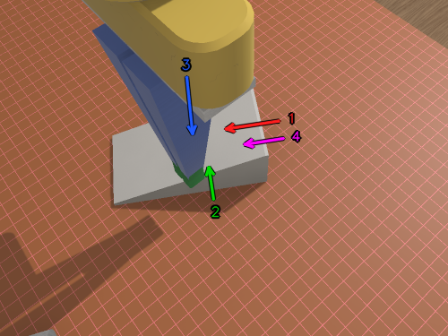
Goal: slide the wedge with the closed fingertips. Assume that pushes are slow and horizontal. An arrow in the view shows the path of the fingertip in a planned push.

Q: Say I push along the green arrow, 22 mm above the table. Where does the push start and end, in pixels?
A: From (213, 199) to (208, 167)

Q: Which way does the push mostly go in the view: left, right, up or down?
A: up

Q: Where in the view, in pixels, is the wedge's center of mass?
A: (206, 146)

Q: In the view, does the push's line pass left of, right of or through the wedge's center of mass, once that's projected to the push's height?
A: Through it

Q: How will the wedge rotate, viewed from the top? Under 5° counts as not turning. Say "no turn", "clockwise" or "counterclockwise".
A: no turn
